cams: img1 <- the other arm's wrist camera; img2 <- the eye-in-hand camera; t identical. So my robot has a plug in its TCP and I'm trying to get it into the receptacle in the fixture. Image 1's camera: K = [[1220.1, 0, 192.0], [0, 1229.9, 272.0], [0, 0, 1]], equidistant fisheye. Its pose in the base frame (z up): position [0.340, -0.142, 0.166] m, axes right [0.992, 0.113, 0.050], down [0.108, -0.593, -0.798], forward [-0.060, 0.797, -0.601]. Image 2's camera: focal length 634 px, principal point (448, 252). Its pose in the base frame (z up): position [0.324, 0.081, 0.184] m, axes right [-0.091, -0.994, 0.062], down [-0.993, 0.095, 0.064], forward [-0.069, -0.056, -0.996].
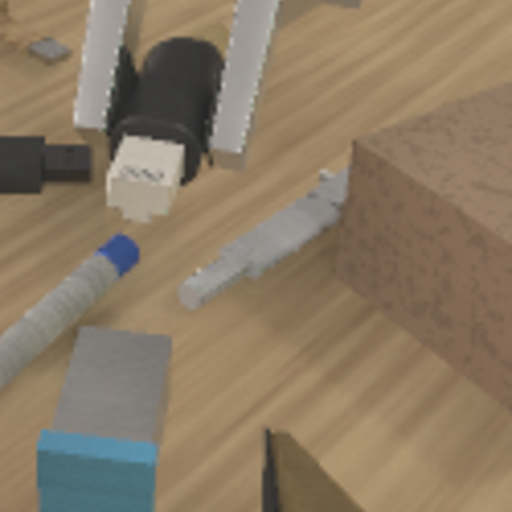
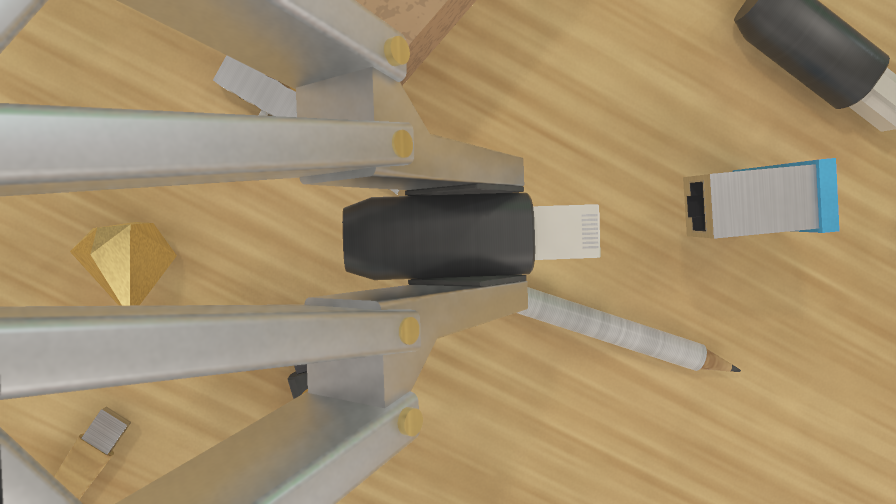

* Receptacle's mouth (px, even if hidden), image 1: (125, 364)
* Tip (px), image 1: (137, 196)
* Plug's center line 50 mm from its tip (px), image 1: (186, 71)
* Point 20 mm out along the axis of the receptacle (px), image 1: (142, 291)
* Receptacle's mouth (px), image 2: (697, 206)
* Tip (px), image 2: (595, 231)
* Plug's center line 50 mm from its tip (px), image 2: (370, 238)
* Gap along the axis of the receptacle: 29.9 mm
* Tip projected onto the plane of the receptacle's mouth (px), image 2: (726, 218)
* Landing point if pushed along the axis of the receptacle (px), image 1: (109, 298)
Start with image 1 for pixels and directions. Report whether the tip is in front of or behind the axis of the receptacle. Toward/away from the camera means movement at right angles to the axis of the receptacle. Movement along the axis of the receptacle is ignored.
In front
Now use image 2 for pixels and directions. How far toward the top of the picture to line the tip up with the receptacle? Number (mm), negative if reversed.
3.4
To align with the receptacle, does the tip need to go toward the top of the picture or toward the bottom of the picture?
Up
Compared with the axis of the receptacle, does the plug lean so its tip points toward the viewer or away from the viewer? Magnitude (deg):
Toward, 0.1 degrees
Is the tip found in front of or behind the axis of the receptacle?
In front
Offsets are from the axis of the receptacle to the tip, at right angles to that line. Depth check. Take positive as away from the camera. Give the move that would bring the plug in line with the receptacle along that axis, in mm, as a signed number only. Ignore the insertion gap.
+13.4
